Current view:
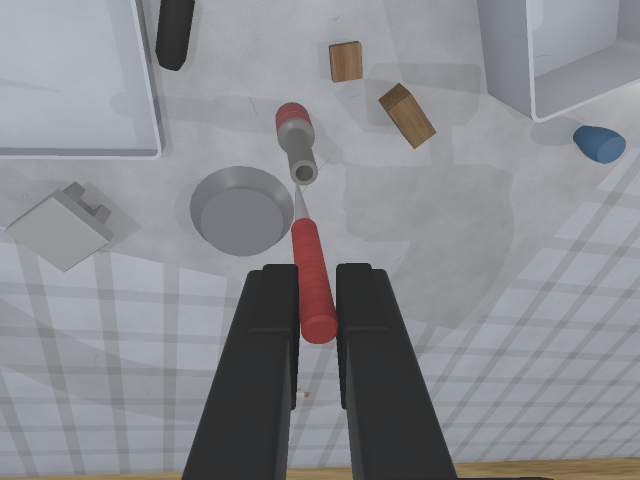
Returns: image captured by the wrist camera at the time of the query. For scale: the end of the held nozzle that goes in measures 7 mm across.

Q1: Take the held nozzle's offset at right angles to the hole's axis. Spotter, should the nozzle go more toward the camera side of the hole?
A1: No
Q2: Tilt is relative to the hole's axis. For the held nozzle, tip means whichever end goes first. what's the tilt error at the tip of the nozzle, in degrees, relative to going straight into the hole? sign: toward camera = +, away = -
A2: -6°
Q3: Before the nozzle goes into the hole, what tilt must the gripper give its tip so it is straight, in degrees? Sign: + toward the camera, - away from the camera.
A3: +6°
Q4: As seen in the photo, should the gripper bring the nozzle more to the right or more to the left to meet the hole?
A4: It should bring it more to the right.
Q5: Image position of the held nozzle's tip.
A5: (296, 183)
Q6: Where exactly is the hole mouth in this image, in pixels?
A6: (304, 173)
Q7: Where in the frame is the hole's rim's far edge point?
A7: (305, 181)
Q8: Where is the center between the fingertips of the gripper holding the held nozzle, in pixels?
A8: (317, 299)
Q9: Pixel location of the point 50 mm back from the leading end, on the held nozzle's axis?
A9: (304, 233)
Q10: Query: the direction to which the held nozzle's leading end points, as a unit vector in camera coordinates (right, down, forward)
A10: [-0.11, -0.50, 0.86]
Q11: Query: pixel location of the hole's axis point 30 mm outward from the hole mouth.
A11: (310, 201)
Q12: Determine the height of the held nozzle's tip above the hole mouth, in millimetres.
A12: 21 mm
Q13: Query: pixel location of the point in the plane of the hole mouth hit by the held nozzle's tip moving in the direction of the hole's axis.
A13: (293, 164)
